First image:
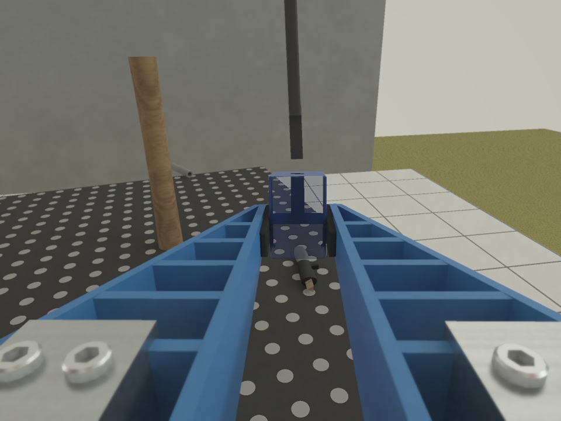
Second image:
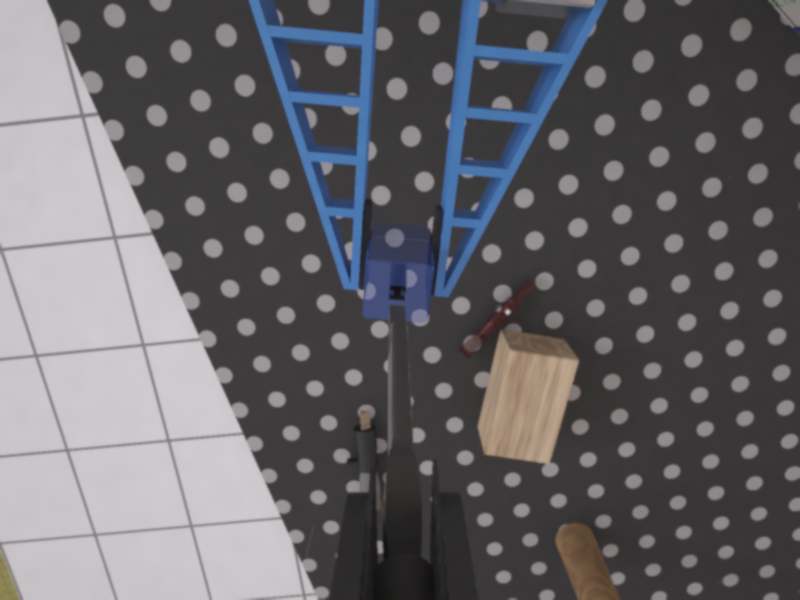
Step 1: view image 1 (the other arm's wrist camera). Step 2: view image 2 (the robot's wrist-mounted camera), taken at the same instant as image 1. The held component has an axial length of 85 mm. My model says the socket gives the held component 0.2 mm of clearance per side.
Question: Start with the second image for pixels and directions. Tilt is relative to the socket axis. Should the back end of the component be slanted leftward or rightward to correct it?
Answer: It should be slanted leftward.
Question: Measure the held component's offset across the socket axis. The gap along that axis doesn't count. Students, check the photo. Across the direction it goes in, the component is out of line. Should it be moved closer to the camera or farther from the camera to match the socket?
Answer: Closer
